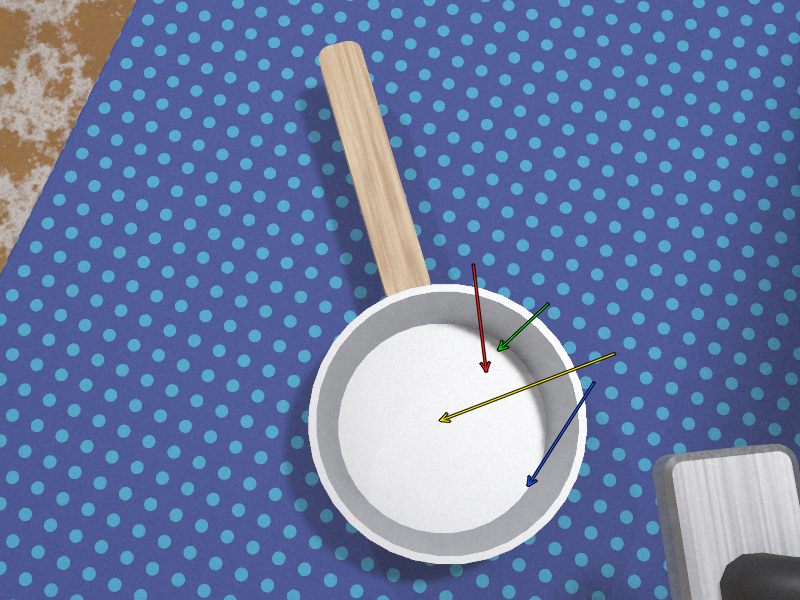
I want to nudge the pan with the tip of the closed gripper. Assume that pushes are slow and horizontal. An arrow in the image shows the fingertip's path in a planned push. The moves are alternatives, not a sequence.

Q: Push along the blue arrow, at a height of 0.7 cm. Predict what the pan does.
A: It slides, and turns clockwise by about 25° (seen from above).

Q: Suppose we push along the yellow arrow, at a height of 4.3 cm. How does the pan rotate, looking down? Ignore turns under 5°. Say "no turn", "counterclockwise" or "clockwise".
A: clockwise

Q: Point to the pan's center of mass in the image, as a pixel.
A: [438, 403]

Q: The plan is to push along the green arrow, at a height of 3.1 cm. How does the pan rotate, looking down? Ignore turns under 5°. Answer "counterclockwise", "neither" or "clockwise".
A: neither
